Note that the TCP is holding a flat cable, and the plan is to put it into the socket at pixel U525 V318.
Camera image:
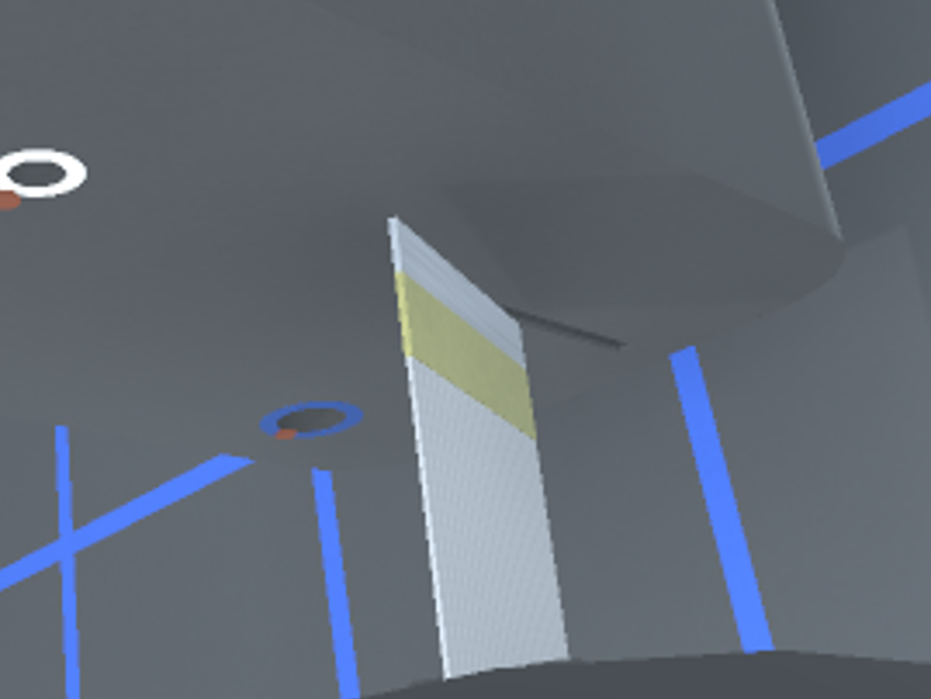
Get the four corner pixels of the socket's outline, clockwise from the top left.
(404, 287), (415, 281), (630, 346), (620, 351)
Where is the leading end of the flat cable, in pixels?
(460, 276)
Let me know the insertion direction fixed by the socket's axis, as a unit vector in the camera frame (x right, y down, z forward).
[-0.12, -0.87, 0.47]
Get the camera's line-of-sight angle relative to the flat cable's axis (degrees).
69
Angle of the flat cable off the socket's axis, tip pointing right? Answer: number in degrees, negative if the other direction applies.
1
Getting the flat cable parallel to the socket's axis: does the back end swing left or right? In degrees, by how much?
1° right
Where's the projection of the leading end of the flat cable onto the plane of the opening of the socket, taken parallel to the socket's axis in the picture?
(456, 255)
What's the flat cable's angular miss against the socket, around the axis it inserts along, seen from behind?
22 degrees clockwise
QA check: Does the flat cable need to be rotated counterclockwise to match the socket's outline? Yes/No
Yes
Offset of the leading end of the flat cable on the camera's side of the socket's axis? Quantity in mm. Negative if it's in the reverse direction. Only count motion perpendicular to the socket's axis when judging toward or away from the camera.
15.1
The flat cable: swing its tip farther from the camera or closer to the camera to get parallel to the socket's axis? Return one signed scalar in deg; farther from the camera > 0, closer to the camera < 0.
3
